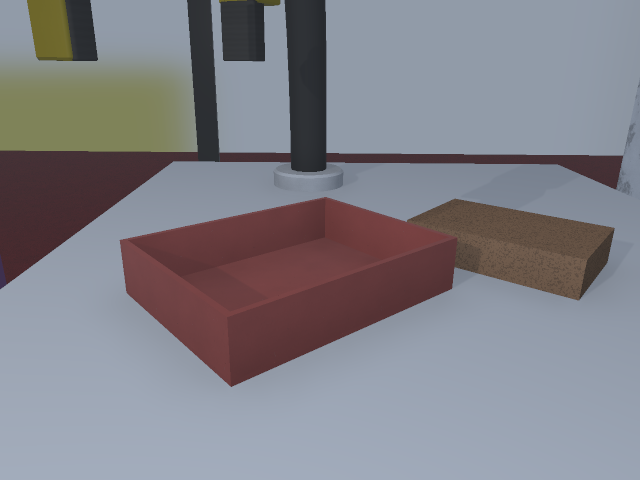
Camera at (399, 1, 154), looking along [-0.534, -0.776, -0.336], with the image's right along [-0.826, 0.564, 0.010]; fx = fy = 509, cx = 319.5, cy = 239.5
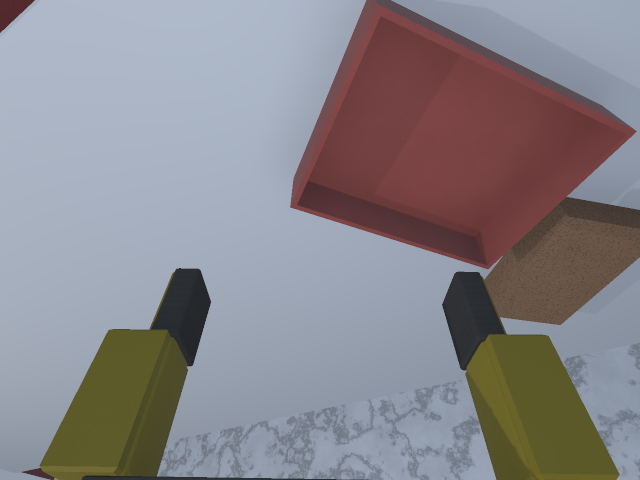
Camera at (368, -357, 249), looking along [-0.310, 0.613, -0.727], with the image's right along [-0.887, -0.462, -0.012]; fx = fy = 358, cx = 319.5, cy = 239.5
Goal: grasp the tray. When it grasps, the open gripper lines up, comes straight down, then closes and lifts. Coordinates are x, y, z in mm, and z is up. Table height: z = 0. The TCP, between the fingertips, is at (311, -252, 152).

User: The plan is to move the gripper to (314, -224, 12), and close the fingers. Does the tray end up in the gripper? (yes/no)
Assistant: yes

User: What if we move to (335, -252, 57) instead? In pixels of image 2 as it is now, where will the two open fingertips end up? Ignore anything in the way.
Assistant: (206, 151) and (378, 153)

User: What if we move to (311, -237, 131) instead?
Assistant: (208, 270) and (416, 272)
